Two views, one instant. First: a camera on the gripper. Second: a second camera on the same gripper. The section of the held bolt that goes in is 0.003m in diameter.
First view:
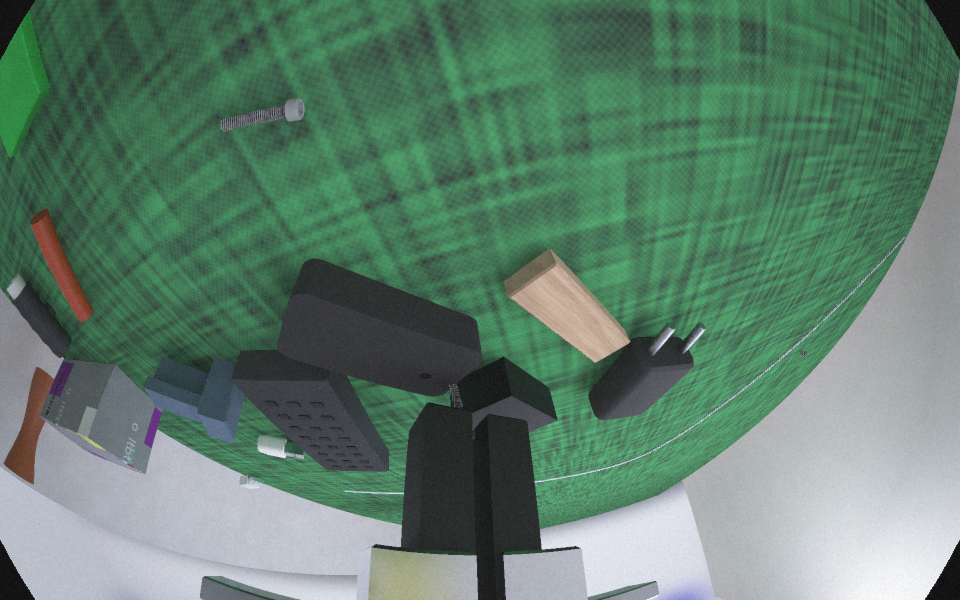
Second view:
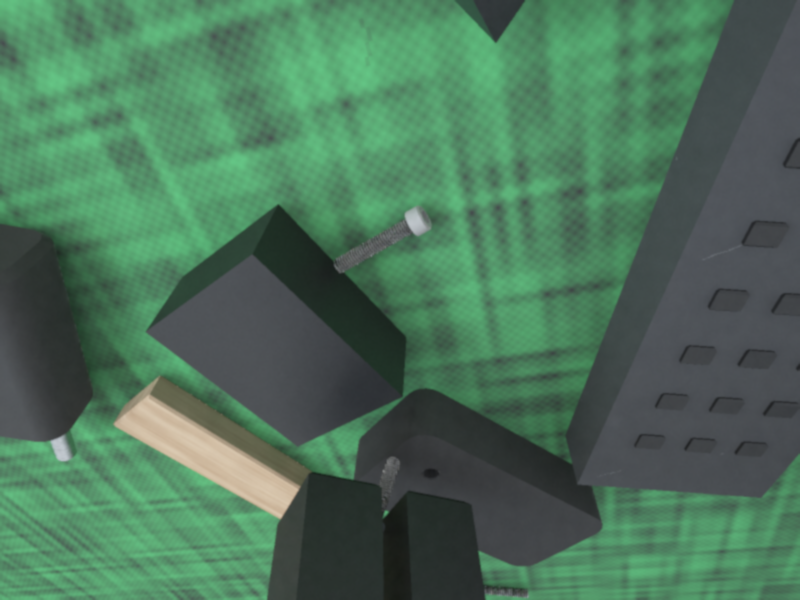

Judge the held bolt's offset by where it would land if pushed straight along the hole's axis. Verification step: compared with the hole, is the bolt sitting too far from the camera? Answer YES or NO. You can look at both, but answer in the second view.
NO

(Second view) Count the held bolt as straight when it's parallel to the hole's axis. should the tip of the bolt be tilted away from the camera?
no

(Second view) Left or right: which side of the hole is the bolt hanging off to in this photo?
left

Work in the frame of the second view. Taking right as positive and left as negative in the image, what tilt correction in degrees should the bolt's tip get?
-11°

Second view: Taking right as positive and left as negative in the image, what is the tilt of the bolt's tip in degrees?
11°

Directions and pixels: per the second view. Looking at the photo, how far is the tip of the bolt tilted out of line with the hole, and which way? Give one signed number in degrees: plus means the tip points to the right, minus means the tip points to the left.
11°
